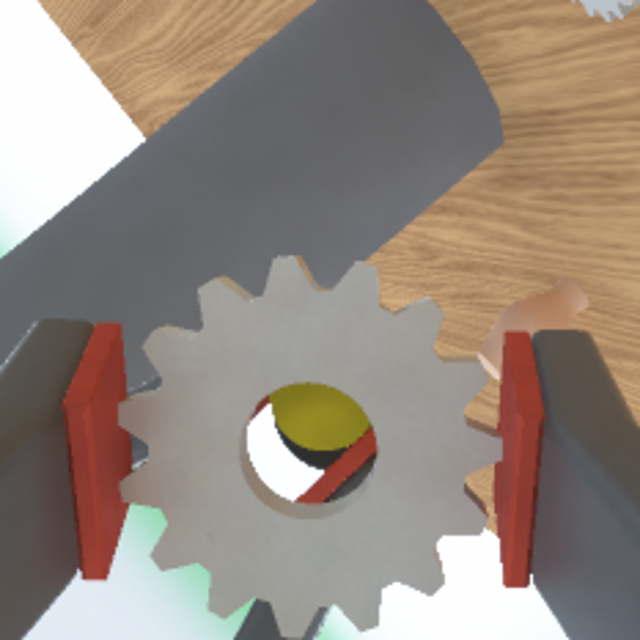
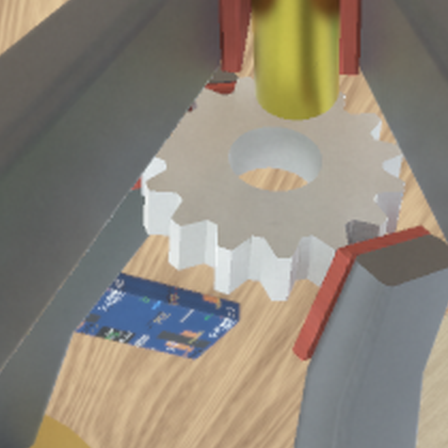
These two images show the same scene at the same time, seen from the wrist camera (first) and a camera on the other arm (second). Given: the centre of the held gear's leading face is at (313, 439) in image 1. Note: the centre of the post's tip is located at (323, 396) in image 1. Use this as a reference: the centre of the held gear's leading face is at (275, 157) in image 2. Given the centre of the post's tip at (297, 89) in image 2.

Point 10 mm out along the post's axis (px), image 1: (319, 393)
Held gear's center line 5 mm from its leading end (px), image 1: (309, 447)
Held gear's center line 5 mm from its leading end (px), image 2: (272, 185)
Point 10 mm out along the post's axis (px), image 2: (297, 142)
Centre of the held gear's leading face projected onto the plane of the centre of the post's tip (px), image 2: (274, 107)
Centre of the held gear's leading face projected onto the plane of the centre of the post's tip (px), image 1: (317, 439)
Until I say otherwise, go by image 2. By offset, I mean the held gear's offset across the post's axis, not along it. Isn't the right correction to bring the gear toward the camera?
No
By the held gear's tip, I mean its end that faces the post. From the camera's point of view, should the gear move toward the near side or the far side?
Toward the far side.
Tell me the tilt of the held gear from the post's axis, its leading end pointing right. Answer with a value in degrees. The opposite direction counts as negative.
+6
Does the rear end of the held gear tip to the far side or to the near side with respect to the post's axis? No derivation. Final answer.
Near side
